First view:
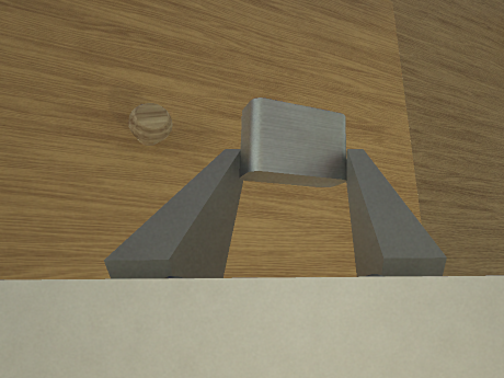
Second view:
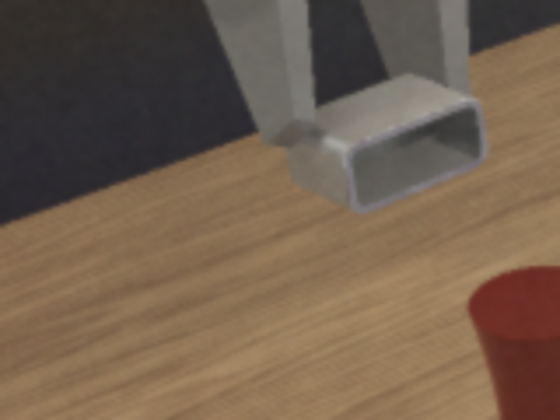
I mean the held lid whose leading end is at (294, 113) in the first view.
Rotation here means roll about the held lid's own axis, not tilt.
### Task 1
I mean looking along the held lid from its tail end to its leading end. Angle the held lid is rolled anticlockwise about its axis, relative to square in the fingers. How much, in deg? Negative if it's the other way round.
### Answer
-26

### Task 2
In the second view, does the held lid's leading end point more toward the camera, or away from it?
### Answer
toward
